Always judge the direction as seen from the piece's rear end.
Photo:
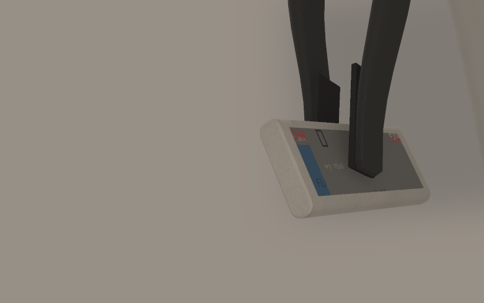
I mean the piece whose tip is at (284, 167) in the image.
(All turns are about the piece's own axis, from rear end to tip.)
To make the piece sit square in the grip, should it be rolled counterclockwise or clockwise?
Counterclockwise

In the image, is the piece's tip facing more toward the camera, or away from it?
Toward

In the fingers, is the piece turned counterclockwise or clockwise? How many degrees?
Clockwise, 19°
